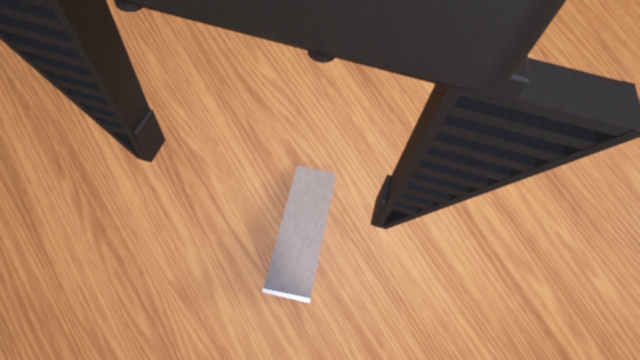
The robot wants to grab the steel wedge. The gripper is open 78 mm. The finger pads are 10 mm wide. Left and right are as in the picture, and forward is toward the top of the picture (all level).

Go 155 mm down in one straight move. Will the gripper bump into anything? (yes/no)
yes
